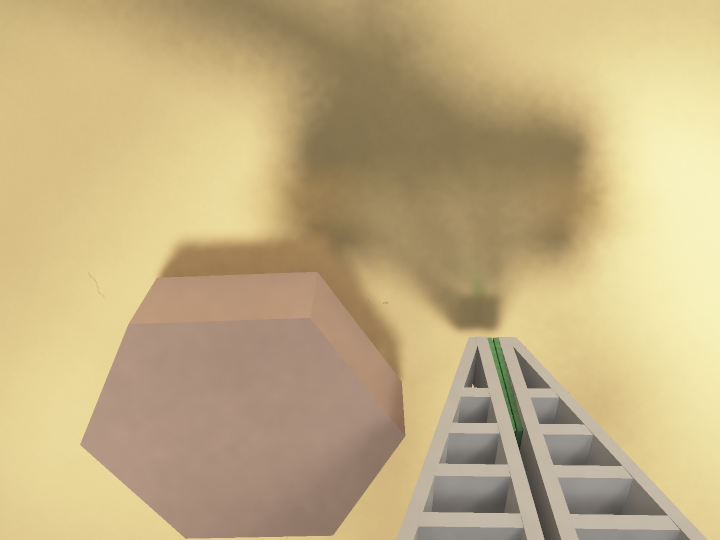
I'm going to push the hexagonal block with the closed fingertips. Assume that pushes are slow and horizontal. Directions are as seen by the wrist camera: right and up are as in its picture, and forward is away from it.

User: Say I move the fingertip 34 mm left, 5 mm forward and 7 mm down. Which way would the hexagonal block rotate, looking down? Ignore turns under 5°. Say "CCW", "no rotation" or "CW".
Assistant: no rotation

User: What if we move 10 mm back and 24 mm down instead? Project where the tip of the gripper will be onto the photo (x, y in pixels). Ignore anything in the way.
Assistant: [500, 479]

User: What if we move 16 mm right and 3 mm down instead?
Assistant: [562, 371]
